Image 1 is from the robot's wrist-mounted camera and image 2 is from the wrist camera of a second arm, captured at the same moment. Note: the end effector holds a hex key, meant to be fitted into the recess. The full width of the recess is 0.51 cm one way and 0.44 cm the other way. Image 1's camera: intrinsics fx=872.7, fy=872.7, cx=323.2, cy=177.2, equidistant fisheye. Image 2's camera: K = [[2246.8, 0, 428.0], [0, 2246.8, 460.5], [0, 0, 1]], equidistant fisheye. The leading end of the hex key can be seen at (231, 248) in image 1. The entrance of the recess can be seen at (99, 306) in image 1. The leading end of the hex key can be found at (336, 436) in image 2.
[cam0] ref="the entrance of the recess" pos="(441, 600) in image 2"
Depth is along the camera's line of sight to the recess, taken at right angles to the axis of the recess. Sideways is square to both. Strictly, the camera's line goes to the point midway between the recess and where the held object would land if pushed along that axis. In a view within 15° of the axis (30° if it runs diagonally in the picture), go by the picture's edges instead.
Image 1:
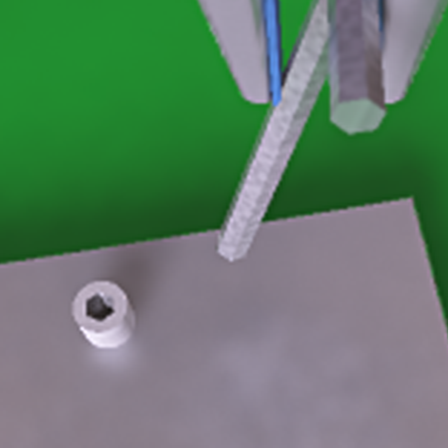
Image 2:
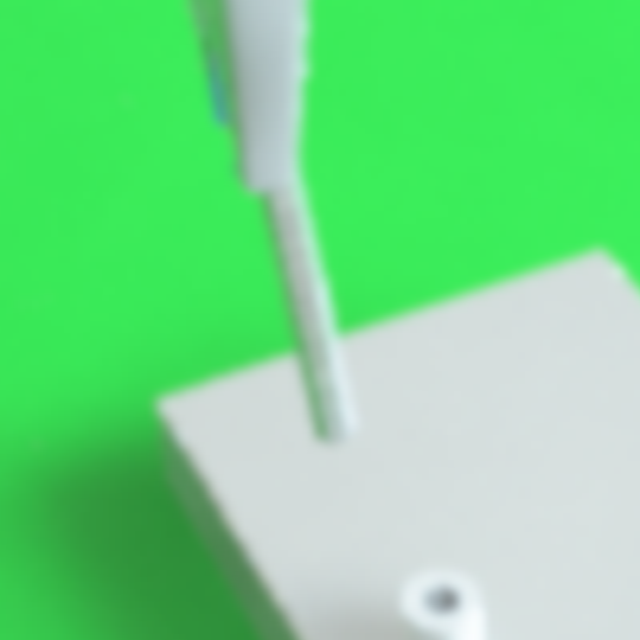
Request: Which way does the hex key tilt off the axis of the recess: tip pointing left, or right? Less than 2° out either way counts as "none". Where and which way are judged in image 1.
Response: Left
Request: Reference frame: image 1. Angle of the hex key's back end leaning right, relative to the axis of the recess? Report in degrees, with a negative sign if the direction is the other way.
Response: 18
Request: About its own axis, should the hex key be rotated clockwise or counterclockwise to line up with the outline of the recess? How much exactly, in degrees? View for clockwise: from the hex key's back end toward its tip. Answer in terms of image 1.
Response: Counterclockwise, 11°
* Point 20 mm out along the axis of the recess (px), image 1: (66, 248)
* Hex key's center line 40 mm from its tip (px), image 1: (308, 65)
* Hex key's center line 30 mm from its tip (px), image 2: (281, 196)
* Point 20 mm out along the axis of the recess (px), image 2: (437, 471)
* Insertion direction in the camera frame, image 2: [0.02, 0.72, 0.70]
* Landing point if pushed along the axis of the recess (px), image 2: (340, 485)
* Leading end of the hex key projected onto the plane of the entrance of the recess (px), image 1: (235, 271)
